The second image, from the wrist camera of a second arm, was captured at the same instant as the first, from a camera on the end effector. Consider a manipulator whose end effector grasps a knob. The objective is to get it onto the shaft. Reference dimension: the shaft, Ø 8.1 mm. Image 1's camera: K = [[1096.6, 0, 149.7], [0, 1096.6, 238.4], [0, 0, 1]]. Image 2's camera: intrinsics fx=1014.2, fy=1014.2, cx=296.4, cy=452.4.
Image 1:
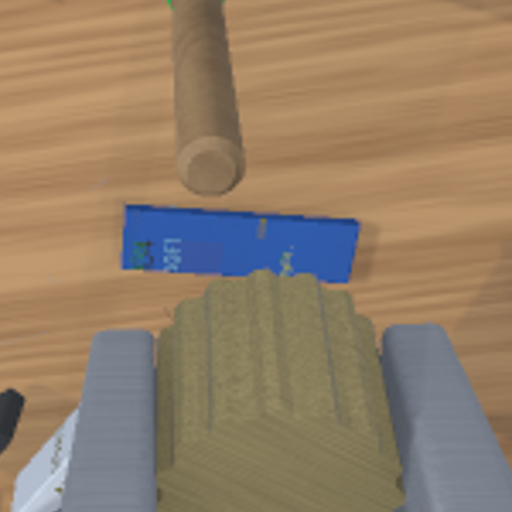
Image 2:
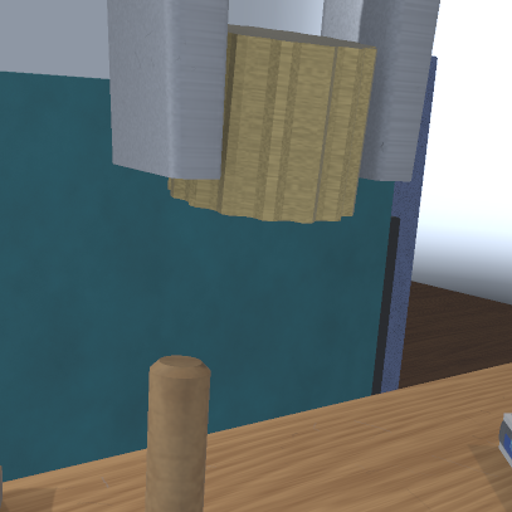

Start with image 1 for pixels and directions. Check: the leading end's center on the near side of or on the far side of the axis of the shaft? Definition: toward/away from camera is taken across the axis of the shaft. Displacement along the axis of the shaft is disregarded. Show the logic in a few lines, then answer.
Image 1: leading end at (265, 353), shaft at (211, 172)
Image 2: leading end at (261, 199), shaft at (180, 361)
Let g be the gap along the axis, d the offset away from image 1's camera, and s the offset to the right in image 1
s ≈ 3.7 mm
In image 1 it looks 19.3 mm out along the axis: 0.48 g + 0.87 d - 0.03 s = 19.3
In image 2 it looks 20.1 mm out along the axis: 0.96 g - 0.21 d + 0.16 s = 20.1
Solving: g = 22.5 mm, d = 9.9 mm
Final answer: Far side
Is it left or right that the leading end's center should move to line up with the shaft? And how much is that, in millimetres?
3.7 mm left
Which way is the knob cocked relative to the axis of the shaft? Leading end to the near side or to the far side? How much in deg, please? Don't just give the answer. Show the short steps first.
If it were straight, the knob would be seen about 39° from end-on
It's seen about 44° from end-on
Its tail end leans 44 - 39 = 5° to the far side, so its leading end points to the near side
Final answer: 5° to the near side
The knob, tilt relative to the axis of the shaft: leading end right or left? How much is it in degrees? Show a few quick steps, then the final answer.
Leading end at (265, 353)
10 mm back along its center line: (272, 425)
If it were straight, that would be at (274, 418)
The difference has a component of 2.9 px left
At about 10.4 px/mm, that's 2.9 / 10.4 = 0.3 mm
Its tail end leans asin(0.3 / 10) = 2° that way, so its leading end points right
Final answer: 2° right
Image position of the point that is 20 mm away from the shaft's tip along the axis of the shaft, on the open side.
(219, 267)
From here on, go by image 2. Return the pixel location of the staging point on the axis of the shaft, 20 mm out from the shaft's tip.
(186, 208)
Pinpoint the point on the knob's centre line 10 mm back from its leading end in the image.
(270, 114)
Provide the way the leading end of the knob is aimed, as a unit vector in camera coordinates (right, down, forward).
[-0.12, 0.90, 0.42]
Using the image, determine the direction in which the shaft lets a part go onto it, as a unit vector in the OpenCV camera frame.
[-0.08, 0.94, 0.34]
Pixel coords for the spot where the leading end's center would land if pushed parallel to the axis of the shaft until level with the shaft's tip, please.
(249, 375)
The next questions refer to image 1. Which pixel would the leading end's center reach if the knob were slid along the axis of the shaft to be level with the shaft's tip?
(250, 238)
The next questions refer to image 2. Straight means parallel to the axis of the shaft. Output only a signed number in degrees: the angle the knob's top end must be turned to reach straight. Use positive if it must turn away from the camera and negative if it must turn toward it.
5
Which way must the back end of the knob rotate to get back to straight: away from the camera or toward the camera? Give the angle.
Away from the camera, 5°
